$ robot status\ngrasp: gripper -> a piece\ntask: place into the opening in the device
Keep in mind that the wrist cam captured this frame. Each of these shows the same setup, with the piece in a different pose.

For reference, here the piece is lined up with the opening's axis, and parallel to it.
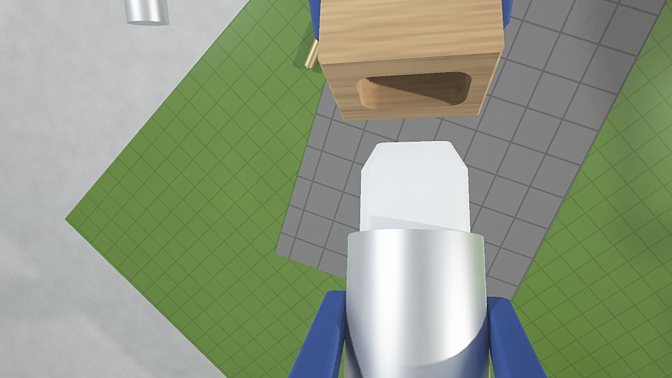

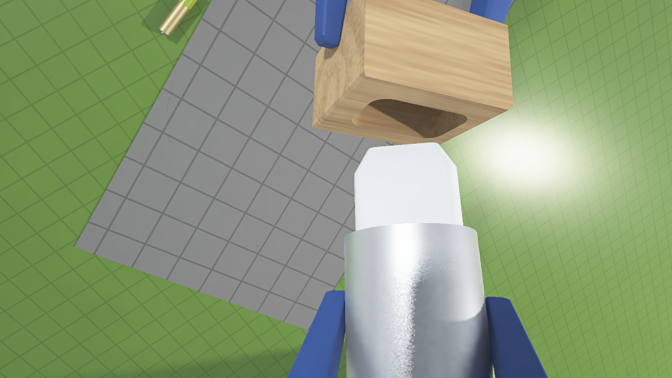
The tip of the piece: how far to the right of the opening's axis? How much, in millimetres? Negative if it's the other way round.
-1.8
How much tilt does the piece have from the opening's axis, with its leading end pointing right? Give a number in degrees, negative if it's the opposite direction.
-3
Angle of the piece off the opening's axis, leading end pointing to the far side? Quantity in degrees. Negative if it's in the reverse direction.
5
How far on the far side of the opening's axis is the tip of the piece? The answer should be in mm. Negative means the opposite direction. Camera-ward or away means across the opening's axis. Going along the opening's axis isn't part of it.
-1.1
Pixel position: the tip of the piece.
(403, 153)
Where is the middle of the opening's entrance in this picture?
(408, 120)
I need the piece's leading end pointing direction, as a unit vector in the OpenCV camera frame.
[-0.01, -0.95, 0.32]
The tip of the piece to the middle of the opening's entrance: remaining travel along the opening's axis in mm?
11.8 mm

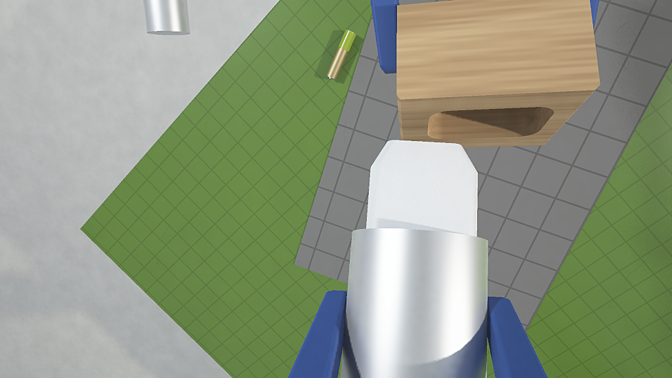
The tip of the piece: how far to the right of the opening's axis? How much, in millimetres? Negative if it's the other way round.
-19.1
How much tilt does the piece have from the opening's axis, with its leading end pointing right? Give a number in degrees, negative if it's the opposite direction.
3
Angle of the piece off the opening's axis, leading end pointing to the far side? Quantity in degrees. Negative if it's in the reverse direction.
0
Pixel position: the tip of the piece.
(422, 149)
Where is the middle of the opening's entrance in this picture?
(485, 124)
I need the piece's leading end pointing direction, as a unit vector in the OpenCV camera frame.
[0.09, -0.97, 0.21]
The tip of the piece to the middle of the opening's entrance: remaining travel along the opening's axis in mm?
8.1 mm

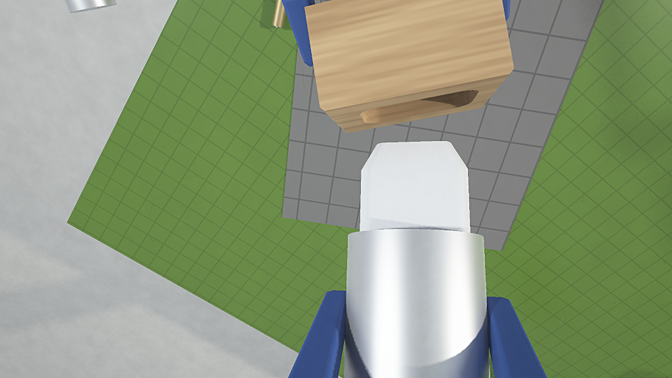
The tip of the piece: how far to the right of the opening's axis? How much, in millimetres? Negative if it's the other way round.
-3.3
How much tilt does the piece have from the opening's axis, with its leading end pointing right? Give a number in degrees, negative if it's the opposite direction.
8
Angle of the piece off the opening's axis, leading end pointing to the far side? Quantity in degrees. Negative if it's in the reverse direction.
13
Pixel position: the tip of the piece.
(413, 149)
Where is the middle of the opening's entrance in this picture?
(417, 108)
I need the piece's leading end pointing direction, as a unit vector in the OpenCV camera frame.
[0.04, -0.97, 0.23]
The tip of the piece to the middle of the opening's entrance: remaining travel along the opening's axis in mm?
12.4 mm

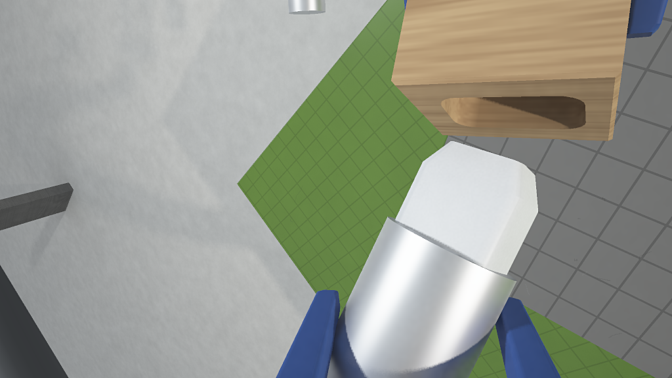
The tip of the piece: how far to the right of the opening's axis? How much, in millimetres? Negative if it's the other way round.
-3.0
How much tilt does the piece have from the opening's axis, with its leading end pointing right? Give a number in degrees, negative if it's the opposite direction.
16
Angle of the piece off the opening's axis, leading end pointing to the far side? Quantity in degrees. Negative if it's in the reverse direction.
-4
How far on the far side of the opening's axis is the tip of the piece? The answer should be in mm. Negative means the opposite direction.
3.1
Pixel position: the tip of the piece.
(491, 158)
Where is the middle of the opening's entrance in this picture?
(510, 113)
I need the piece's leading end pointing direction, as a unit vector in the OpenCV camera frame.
[0.42, -0.90, -0.05]
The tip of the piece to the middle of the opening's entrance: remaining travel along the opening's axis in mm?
12.1 mm

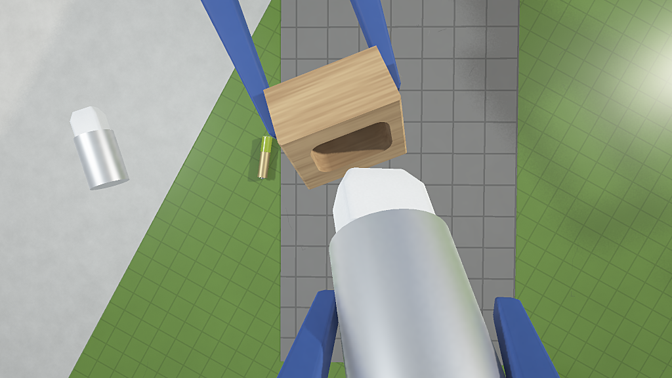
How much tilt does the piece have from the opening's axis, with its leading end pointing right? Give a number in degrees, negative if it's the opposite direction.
6
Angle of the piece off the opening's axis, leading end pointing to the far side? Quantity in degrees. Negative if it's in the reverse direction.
15
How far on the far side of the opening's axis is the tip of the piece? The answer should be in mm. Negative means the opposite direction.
-14.8
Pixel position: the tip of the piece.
(373, 181)
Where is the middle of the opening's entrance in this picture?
(352, 148)
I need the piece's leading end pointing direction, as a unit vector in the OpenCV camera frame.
[-0.12, -0.74, 0.67]
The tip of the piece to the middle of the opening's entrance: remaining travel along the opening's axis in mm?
25.8 mm

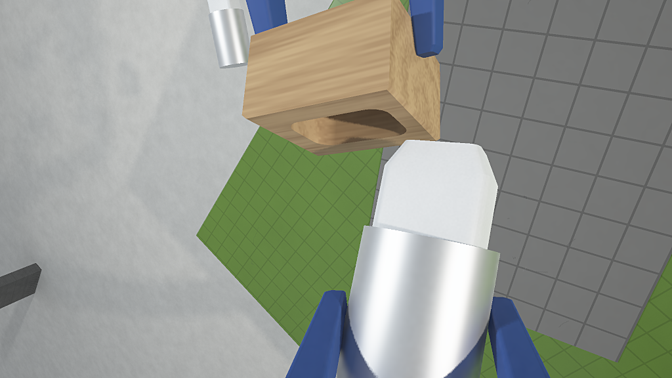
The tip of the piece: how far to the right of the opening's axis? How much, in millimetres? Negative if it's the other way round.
30.1
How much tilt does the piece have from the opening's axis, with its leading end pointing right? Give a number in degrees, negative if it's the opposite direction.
10
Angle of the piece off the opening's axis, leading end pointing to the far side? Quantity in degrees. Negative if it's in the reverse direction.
-5
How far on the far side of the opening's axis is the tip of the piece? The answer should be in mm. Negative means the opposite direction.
-5.6
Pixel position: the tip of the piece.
(445, 148)
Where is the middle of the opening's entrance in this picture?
(348, 129)
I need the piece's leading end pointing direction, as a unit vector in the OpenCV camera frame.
[0.21, -0.97, 0.11]
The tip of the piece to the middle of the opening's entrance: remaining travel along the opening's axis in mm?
8.1 mm

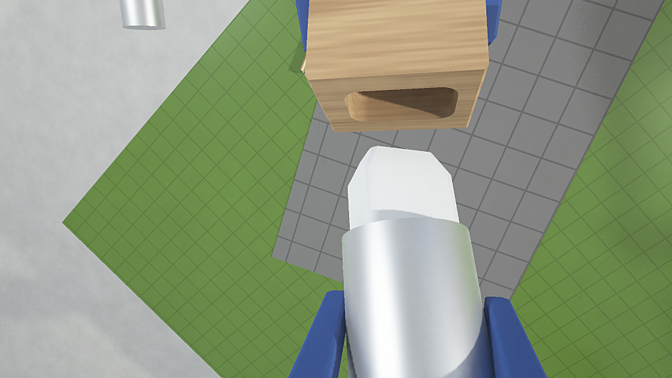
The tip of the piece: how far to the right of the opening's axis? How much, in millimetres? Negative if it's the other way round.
-1.6
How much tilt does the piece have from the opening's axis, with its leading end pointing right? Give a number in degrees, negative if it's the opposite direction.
-6
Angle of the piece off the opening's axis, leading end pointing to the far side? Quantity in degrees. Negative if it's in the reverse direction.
11
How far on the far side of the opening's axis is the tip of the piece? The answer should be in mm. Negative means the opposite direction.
7.4
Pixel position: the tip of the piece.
(395, 159)
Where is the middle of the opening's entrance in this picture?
(400, 106)
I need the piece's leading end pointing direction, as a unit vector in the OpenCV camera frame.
[-0.04, -0.91, 0.42]
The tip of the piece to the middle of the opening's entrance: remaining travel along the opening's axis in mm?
15.6 mm
